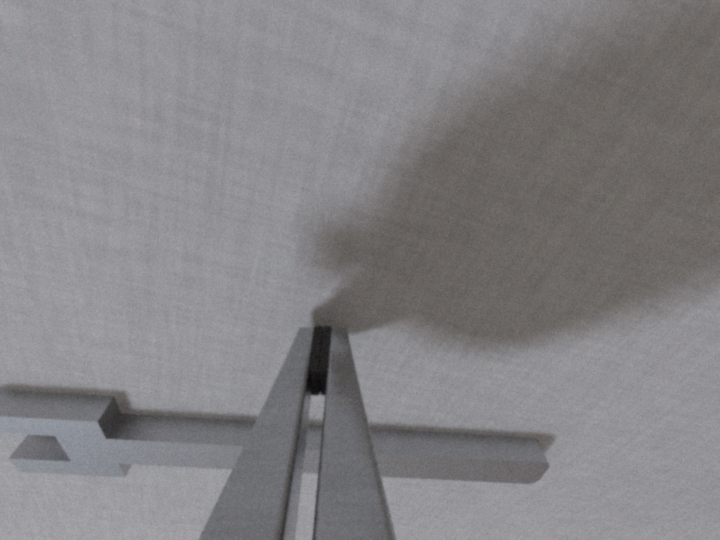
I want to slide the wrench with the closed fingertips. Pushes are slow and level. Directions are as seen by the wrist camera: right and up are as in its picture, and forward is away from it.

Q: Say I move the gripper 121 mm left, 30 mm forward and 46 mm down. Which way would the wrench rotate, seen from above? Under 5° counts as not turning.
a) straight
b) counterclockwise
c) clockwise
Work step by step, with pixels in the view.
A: The push goes from (323, 336) to (31, 436).
In the view, it goes mostly left.
The center of mass is at (263, 446).
The push's line passes above the center of mass.
Pushing left, above the center of mass, turns it counterclockwise.
Answer: b

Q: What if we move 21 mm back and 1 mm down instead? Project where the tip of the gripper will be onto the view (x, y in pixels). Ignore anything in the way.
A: (315, 356)

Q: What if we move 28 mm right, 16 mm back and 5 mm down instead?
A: (419, 363)

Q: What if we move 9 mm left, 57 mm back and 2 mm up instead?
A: (234, 393)
